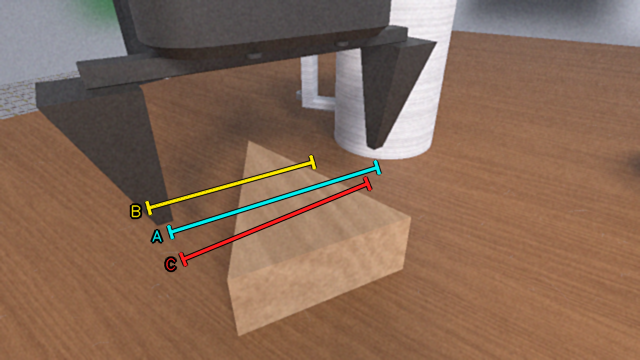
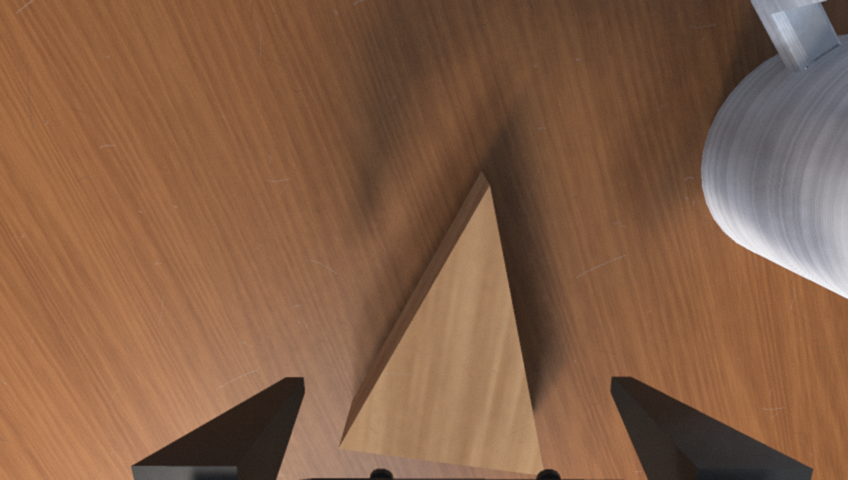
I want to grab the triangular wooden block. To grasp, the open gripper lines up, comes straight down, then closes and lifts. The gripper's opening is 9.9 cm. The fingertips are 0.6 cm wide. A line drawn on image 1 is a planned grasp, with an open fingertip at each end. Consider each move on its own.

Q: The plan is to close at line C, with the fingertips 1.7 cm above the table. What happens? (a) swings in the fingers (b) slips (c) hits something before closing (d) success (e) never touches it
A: d

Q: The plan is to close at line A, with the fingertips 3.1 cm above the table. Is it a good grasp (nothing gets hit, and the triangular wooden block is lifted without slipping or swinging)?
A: No.
